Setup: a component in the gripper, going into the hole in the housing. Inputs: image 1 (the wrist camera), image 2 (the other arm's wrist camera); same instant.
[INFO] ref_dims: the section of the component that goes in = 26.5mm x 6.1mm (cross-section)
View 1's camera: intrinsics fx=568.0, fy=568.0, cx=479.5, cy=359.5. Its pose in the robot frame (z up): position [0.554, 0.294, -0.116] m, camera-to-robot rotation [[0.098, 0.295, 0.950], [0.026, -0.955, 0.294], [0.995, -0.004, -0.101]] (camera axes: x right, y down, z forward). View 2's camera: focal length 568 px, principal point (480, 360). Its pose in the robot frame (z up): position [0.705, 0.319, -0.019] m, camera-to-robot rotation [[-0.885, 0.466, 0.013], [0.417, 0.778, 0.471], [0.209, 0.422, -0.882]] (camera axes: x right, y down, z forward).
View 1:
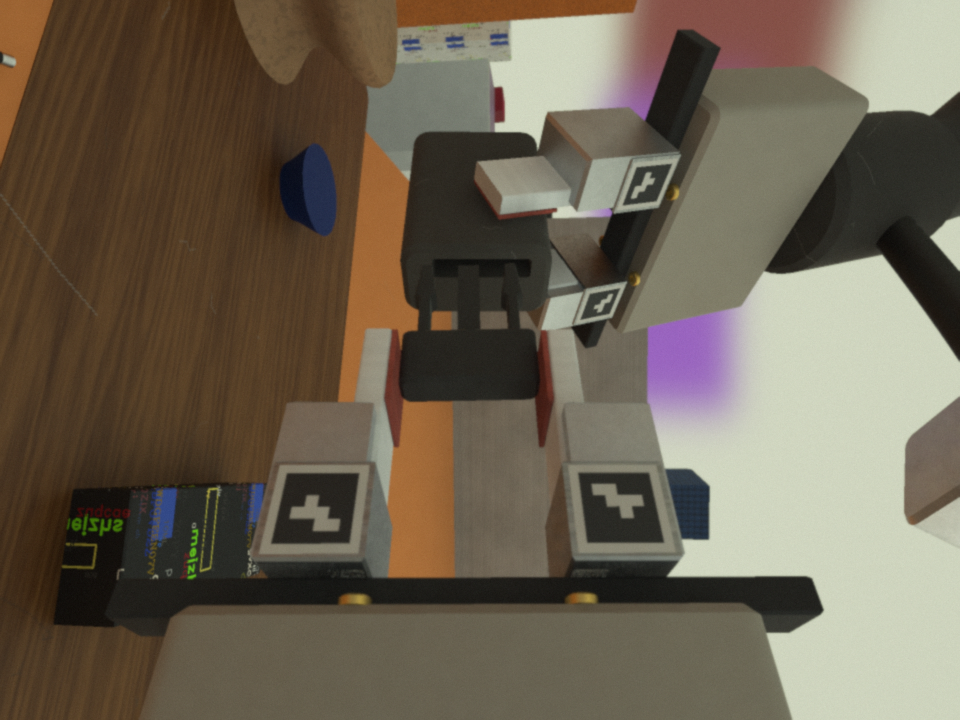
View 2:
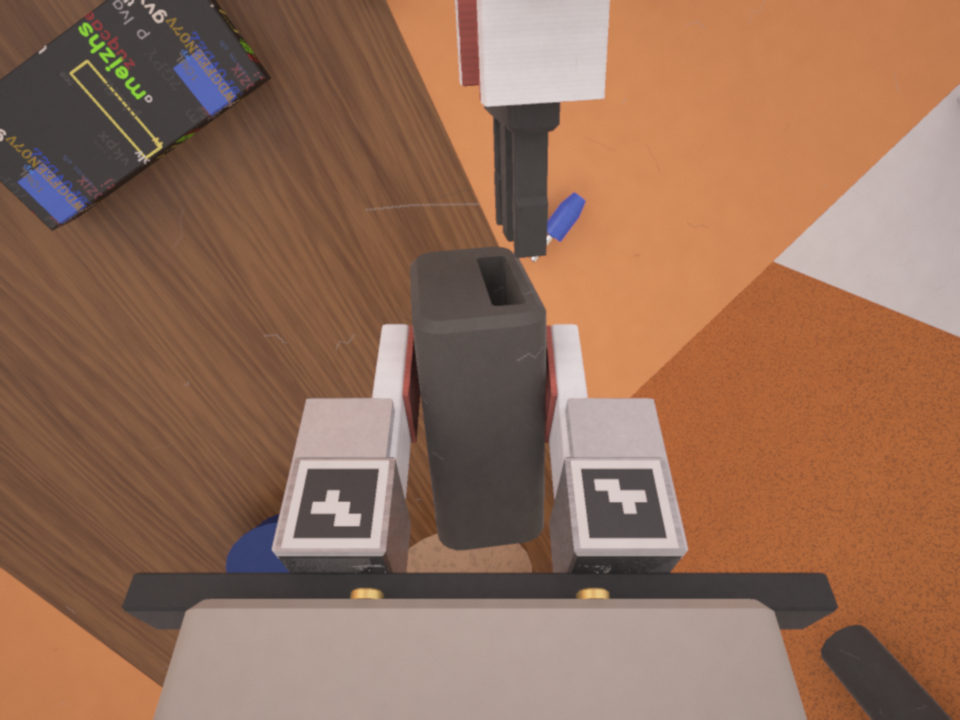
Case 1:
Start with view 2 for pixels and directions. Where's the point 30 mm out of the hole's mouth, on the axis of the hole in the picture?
(494, 126)

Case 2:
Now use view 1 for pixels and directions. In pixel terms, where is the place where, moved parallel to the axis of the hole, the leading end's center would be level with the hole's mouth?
(468, 254)

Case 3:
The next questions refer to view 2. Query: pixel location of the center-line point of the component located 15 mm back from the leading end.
(518, 163)

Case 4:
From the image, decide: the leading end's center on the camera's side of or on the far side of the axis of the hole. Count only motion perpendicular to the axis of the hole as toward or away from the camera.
far side

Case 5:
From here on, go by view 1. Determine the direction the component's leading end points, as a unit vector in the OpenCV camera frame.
[-0.02, -0.78, 0.63]

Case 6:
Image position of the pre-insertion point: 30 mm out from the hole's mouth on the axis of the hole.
(483, 352)

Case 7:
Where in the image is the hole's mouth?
(481, 268)

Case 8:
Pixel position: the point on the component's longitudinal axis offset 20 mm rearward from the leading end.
(469, 330)

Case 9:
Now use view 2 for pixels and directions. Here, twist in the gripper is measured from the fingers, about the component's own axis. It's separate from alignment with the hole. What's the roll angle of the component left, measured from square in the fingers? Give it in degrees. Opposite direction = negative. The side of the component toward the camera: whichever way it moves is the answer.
-2

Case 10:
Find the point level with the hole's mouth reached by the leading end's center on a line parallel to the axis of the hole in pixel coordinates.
(519, 270)

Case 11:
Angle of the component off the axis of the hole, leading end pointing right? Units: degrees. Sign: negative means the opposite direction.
0

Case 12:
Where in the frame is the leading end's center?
(519, 237)

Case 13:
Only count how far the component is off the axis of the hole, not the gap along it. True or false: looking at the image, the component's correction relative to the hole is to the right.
False

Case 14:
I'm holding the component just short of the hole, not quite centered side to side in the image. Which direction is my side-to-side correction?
Leftward.

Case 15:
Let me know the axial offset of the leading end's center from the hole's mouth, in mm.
7.4

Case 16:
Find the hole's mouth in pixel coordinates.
(499, 278)

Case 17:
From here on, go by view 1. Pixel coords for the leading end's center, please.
(468, 272)

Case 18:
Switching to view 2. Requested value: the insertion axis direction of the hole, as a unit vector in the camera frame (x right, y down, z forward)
[0.05, 0.86, 0.50]
